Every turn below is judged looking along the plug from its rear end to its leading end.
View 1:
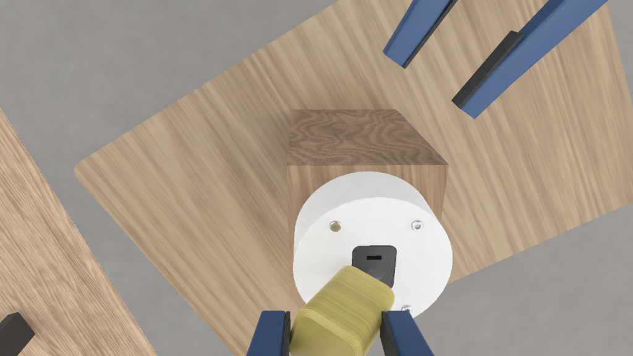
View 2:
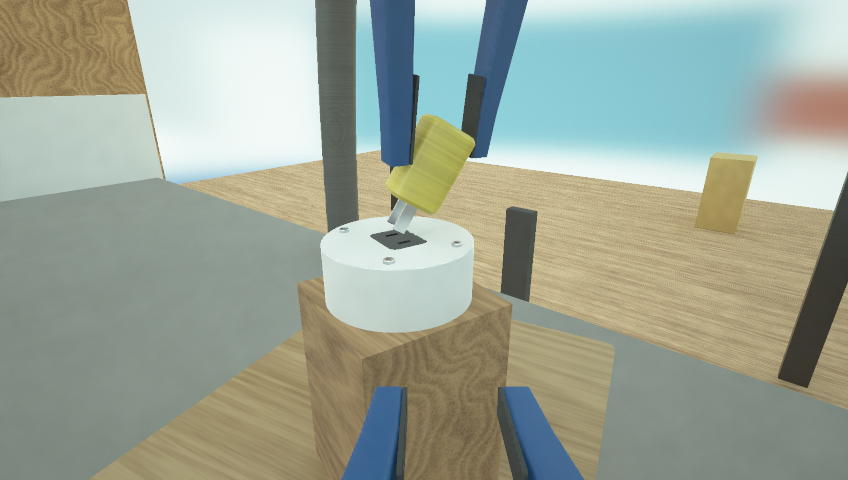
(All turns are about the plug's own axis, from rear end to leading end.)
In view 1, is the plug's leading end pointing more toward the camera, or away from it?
away
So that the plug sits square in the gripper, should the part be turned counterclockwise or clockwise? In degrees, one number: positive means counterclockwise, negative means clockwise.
+18
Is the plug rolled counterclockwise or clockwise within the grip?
clockwise
